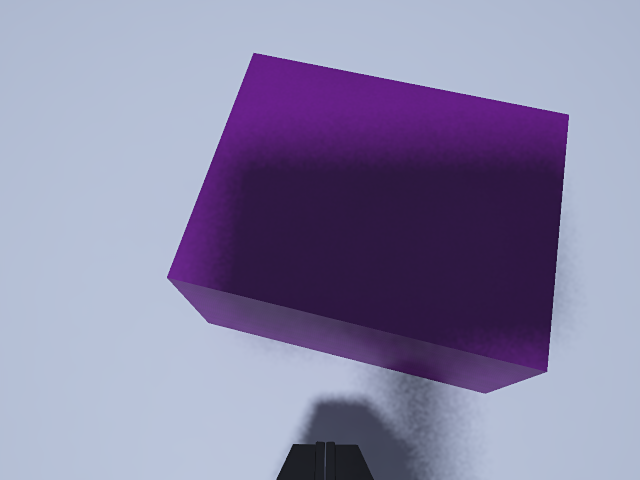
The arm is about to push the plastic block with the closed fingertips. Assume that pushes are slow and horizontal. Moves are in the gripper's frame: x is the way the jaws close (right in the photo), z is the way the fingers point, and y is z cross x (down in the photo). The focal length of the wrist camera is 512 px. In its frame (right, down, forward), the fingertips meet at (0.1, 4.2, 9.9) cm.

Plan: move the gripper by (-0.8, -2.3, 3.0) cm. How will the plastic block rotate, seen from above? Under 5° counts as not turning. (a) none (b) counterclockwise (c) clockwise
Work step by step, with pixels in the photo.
The push goes from (325, 460) to (291, 274).
In the photo, it goes mostly up.
The center of mass is at (372, 228). Projected to the push's height, it's at (374, 219).
The push's line passes left of the center of mass.
Pushing up, left of the center of mass, turns it clockwise.
Answer: c

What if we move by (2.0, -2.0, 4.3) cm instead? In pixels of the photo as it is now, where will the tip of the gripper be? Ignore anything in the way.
(409, 257)
